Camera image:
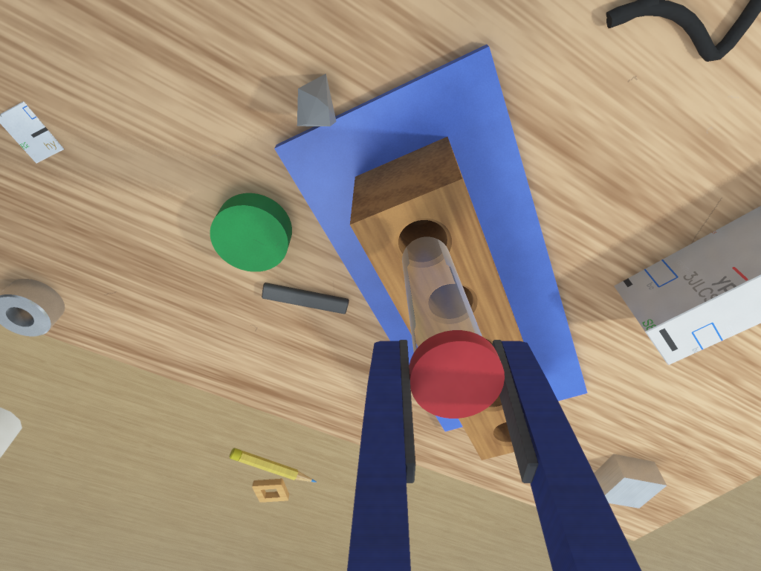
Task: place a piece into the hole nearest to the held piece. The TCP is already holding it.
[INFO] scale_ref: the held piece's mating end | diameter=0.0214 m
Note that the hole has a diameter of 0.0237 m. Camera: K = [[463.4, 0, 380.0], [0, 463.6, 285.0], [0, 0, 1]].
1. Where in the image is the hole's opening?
(423, 243)

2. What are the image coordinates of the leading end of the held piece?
(425, 258)

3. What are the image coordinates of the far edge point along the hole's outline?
(425, 264)

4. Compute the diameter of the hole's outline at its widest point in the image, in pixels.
49 px

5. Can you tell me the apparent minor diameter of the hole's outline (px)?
42 px

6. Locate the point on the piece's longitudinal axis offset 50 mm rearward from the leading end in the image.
(439, 311)

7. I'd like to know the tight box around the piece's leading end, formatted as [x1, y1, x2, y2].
[404, 238, 447, 278]

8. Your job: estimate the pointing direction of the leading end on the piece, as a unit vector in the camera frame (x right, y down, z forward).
[-0.01, -0.42, 0.91]

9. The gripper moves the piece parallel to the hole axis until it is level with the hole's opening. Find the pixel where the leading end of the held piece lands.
(422, 239)

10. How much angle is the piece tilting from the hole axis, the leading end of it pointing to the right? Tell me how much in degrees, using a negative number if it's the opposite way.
-2

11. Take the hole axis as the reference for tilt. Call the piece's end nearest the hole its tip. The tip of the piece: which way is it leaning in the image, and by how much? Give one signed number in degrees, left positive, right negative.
2°

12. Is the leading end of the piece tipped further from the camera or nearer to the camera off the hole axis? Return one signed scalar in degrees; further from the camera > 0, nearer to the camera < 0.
+11

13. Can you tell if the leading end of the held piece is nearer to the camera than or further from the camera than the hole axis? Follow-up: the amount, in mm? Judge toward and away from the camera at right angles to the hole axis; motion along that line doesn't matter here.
nearer, 3 mm

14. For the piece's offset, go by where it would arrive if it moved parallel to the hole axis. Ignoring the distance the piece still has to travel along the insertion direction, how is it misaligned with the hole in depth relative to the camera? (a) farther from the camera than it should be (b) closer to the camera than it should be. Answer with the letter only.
b
